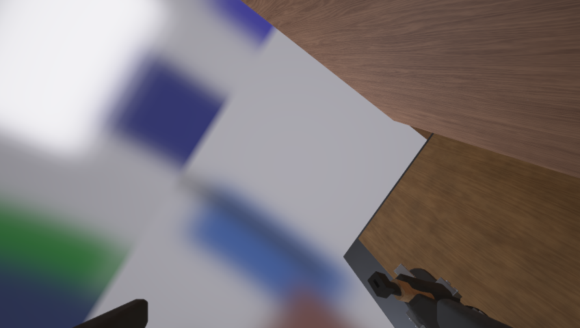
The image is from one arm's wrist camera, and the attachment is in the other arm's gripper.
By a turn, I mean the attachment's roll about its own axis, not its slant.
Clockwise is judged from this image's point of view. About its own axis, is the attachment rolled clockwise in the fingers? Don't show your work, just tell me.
Yes

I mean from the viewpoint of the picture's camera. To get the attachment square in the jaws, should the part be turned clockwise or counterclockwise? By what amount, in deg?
7° counterclockwise
